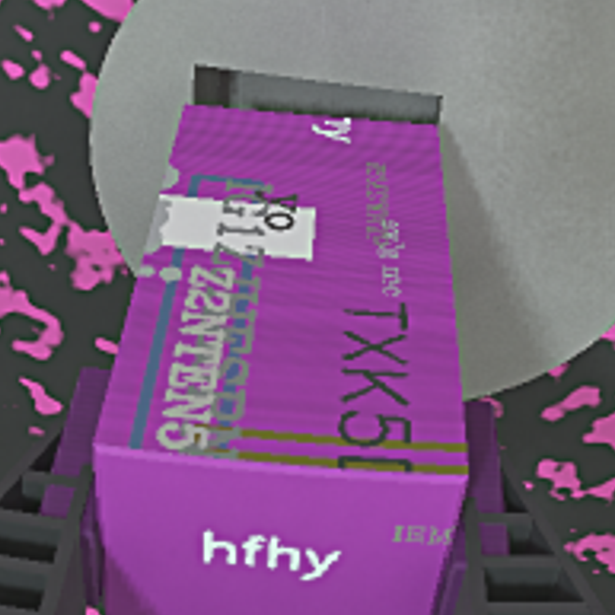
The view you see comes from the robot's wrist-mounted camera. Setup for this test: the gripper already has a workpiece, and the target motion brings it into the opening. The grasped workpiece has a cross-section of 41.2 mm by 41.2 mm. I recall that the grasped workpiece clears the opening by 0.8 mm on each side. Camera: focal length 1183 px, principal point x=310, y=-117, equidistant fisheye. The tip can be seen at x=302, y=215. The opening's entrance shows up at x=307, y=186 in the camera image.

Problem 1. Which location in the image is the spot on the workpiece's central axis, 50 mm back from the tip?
x=284, y=424
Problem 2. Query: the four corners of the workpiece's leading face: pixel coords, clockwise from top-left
x=189, y=105, x=432, y=126, x=405, y=311, x=184, y=292
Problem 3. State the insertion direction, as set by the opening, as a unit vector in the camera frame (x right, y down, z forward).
[0.13, -0.29, 0.95]
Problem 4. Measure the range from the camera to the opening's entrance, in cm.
21.2 cm
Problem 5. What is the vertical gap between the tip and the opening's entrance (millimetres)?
9.5 mm
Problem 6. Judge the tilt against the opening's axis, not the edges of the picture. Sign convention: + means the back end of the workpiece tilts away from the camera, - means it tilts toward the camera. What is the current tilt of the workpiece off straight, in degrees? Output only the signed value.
+2
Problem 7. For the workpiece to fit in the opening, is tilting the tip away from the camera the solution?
Yes
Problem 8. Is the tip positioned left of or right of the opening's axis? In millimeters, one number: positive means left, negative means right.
-0.3
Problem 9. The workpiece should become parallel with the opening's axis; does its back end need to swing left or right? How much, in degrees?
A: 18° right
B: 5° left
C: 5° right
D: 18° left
B
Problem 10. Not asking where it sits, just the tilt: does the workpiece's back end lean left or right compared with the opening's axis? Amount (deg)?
right, 5°
